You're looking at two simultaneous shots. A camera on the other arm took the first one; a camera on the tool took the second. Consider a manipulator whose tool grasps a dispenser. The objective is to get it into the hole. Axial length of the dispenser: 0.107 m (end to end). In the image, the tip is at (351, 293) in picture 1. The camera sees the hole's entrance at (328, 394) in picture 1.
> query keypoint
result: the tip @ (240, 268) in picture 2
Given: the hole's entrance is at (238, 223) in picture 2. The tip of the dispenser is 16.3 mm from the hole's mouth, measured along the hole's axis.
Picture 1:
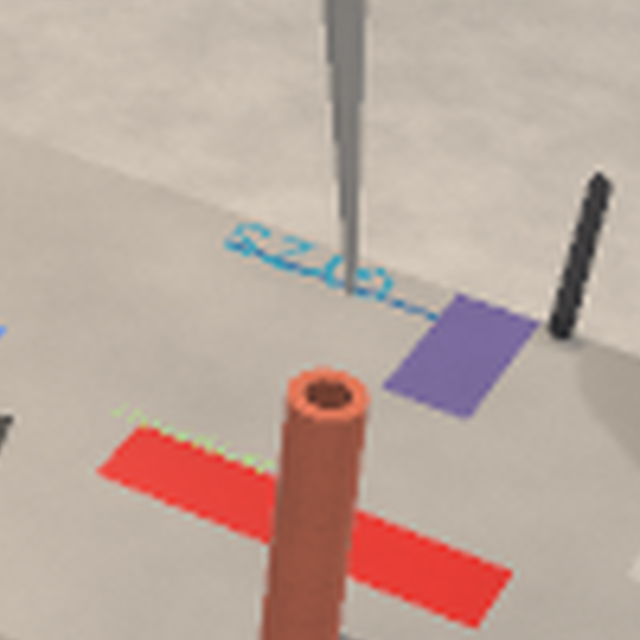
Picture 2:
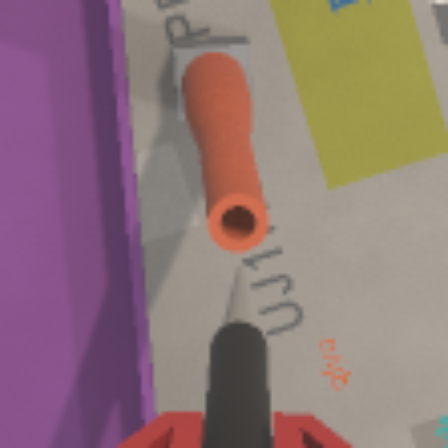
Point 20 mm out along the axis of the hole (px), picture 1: (344, 257)
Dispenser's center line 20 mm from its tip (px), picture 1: (348, 147)
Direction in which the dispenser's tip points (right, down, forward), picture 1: [0.02, 0.93, 0.38]
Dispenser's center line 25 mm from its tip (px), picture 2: (239, 310)
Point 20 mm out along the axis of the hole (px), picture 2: (245, 263)
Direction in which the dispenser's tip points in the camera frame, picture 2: [-0.02, -0.16, 0.99]
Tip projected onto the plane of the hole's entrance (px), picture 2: (234, 235)
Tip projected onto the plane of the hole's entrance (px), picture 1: (337, 404)

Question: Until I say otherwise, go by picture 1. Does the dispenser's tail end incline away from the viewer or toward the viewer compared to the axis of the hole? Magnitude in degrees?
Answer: 1.3° away

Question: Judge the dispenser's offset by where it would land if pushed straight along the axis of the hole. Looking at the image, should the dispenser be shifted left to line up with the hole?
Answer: Yes

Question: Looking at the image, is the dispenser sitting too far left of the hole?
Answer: No

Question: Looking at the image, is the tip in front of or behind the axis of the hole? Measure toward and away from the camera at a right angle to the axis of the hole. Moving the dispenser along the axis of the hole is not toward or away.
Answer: In front

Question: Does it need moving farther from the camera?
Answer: Yes.

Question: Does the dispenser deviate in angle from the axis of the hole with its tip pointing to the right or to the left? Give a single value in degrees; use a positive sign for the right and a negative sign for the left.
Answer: 7.0
